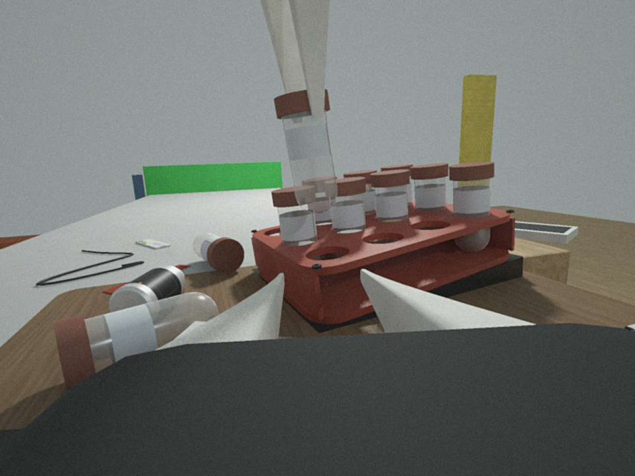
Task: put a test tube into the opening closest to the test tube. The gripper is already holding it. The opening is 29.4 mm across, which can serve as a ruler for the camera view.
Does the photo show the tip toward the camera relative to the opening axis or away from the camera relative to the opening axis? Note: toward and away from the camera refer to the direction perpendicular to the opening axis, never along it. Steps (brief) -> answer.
Tip at [319, 212], opening at [327, 252]
Gap along the axis ≈ 26.6 mm
Pushed straight in, it lands at [324, 251]
Its miss has a component of 2.3 px away from the camera
Scale that way ≈ 0.44 px/mm
Offset = 2.3 / 0.44 = 5.2 mm
Final answer: away
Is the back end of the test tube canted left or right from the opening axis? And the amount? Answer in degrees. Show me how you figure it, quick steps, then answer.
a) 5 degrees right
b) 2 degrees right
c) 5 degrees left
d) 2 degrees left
Tip at [319, 212]
50 mm back along its center line: [306, 134]
If it were straight, that would be at [310, 133]
The difference has a component of 3.1 px left
At about 1.61 px/mm, that's 3.1 / 1.61 = 1.9 mm
Its back end leans asin(1.9 / 50) = 2° that way, so its tip points right
Final answer: d
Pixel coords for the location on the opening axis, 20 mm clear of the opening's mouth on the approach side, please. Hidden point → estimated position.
[323, 223]
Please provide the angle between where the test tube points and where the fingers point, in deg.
3
